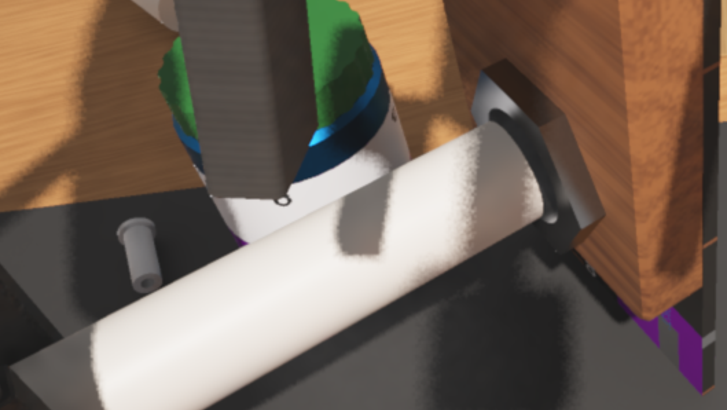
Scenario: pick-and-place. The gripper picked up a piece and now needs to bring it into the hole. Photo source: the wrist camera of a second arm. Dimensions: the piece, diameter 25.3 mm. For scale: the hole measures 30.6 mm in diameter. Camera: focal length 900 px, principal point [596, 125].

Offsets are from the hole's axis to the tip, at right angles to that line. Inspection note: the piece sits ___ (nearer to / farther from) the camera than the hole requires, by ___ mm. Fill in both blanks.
Nearer to, 1.7 mm
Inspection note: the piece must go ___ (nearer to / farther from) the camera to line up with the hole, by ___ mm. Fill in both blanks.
Farther from, 1.7 mm
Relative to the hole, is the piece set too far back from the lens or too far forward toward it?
Too far forward toward the lens, 1.7 mm.
